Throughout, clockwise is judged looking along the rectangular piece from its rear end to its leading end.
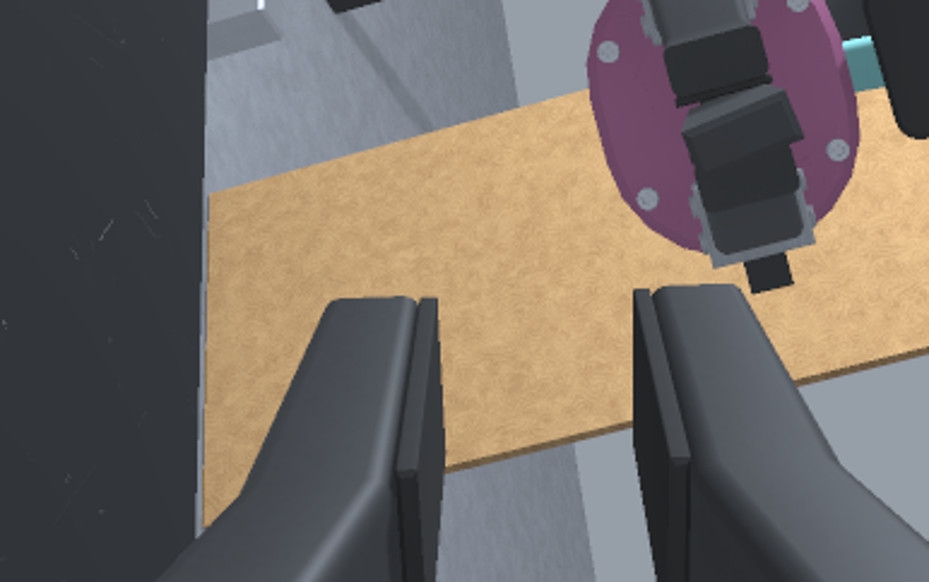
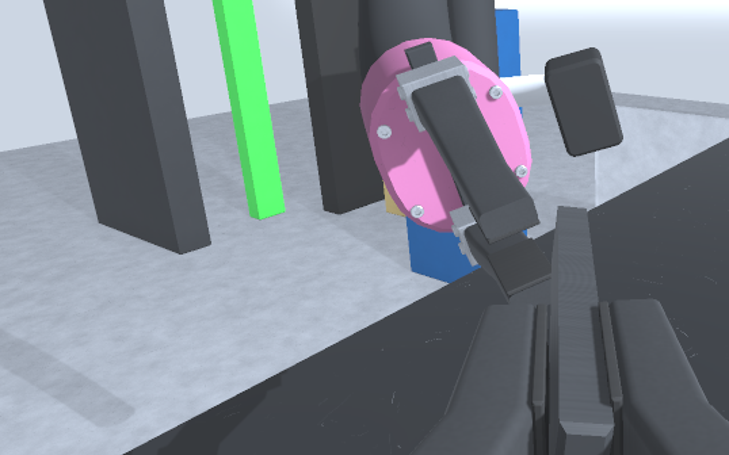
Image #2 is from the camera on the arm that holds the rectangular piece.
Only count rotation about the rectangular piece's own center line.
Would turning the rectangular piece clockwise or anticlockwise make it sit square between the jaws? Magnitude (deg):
Anticlockwise, 8°
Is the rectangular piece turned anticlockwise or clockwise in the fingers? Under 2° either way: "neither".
Clockwise
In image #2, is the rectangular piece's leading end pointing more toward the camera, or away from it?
Away
